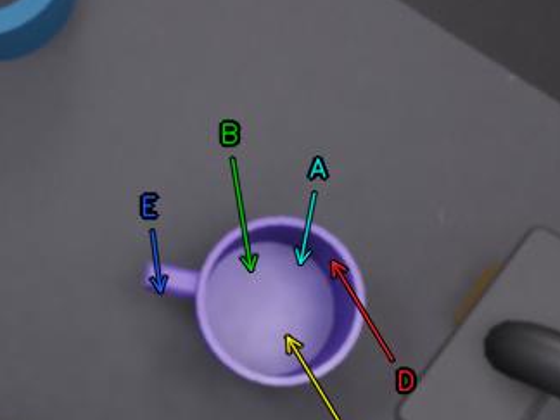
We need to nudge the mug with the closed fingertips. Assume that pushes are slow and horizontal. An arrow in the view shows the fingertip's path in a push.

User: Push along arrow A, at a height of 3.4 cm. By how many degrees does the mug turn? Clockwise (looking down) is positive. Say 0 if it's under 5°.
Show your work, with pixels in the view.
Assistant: The push goes from [314, 192] to [300, 263].
In the view, it goes mostly down.
The center of mass is at [261, 303].
The push's line passes right of the center of mass.
Pushing down, right of the center of mass, turns it clockwise.
Answer: 21
